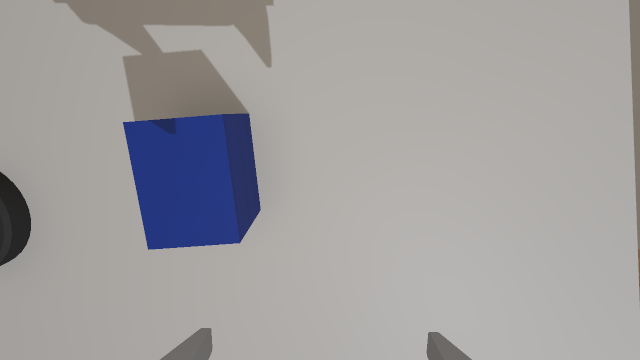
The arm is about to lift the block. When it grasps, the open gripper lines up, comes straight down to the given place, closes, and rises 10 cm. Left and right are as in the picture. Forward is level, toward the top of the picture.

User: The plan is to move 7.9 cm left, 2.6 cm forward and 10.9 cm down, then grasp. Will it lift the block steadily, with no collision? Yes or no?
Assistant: Yes

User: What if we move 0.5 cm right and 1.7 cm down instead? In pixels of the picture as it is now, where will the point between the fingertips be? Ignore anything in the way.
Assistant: [332, 308]

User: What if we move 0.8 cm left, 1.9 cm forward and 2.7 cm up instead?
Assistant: [282, 349]

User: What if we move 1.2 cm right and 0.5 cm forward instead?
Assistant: [357, 326]

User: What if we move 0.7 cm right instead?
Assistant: [342, 340]

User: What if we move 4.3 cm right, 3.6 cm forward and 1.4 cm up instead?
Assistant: [490, 253]

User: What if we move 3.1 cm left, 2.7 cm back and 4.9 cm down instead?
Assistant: [256, 320]

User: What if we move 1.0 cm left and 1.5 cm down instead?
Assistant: [293, 311]

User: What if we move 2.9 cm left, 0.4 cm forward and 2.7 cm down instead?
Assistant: [245, 286]
